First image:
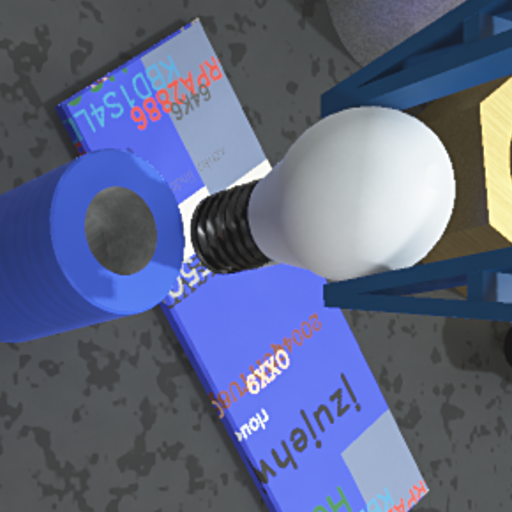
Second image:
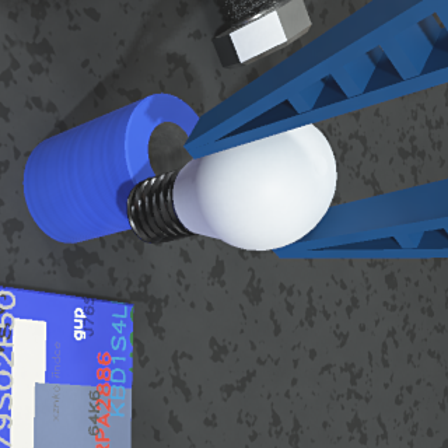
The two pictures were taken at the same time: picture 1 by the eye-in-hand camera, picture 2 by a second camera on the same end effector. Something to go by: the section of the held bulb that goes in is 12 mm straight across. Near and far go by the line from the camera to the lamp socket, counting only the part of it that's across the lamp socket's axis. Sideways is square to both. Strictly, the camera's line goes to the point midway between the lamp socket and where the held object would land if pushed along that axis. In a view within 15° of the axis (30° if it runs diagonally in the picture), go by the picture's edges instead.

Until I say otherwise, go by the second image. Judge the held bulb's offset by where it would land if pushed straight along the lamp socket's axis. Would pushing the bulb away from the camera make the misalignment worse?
No
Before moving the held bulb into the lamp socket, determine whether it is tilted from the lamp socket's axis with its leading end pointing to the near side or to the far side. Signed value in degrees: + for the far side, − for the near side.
2
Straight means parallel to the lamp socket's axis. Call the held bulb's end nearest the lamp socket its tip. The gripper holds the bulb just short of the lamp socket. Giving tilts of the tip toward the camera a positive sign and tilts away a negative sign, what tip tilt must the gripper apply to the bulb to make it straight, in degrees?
+2°
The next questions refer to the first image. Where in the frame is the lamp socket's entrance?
(121, 230)
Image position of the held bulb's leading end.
(219, 235)
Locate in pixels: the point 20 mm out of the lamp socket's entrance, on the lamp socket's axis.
(218, 195)
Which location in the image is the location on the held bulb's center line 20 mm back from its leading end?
(327, 205)
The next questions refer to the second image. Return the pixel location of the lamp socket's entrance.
(171, 154)
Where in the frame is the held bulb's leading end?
(149, 212)
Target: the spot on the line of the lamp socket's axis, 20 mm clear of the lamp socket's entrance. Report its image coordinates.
(259, 125)
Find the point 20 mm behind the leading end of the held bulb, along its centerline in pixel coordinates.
(235, 188)
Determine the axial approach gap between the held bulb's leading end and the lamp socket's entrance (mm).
2.8
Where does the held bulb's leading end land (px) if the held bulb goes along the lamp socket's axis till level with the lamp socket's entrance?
(138, 215)
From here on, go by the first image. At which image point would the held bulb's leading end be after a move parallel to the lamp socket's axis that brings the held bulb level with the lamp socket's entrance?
(206, 239)
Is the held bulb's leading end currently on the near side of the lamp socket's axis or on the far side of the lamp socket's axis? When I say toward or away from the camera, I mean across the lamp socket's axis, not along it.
Far side
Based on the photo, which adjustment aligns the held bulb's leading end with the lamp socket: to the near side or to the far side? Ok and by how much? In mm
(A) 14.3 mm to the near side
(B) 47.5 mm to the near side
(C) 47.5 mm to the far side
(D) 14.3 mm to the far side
A
